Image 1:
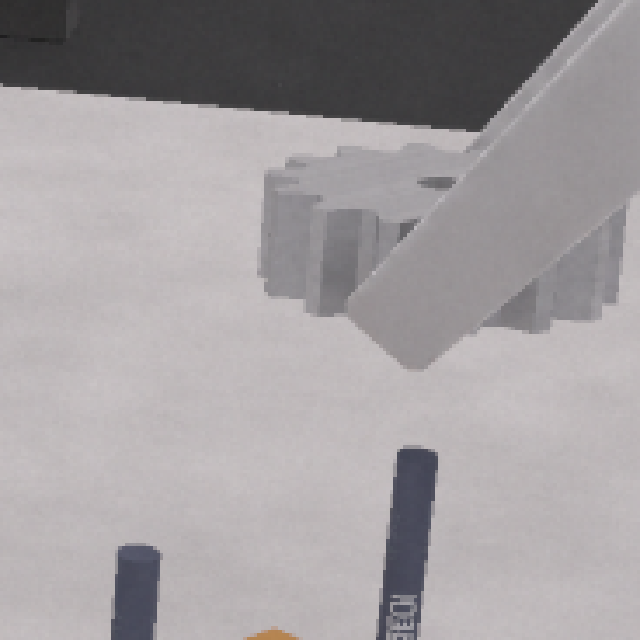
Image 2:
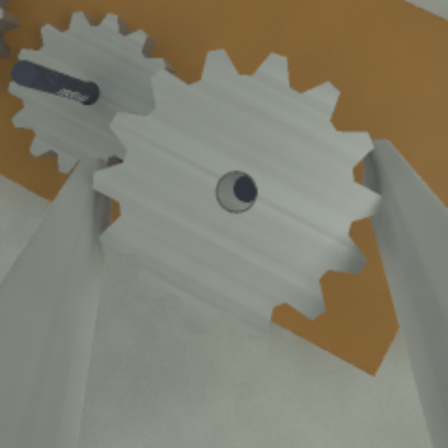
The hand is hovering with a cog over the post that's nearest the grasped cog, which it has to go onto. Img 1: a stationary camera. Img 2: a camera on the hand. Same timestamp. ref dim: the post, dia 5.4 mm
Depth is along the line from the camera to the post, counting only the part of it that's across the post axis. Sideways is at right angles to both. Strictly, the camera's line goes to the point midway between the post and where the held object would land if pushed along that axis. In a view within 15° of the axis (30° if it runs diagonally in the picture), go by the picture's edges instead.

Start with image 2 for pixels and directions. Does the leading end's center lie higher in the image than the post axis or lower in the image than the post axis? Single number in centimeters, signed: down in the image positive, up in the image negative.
0.0
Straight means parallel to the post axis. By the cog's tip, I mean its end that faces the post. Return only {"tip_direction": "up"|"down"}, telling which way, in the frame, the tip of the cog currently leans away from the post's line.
{"tip_direction": "down"}
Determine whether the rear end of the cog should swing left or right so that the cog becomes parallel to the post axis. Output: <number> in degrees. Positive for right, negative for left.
-5
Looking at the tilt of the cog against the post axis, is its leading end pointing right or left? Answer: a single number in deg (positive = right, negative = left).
-5
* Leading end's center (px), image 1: (434, 287)
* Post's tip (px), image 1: (417, 454)
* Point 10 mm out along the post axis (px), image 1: (425, 386)
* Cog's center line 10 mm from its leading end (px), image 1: (441, 214)
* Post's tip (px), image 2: (246, 188)
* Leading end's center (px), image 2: (236, 191)
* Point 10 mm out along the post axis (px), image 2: (242, 190)
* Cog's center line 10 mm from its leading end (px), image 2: (236, 192)
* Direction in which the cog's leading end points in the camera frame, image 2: [0.03, 0.10, 0.99]
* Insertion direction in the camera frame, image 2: [0.11, 0.07, 0.99]
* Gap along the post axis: 2.4 cm
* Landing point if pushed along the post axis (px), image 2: (247, 187)
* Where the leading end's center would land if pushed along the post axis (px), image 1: (415, 454)
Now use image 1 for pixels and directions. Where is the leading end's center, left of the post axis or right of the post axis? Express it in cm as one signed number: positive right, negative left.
0.0
